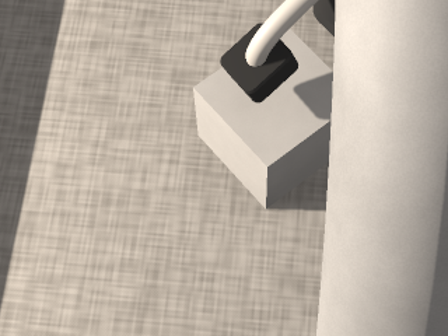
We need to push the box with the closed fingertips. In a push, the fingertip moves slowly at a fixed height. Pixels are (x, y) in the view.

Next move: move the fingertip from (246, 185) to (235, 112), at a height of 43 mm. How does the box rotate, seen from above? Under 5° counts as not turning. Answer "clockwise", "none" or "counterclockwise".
clockwise
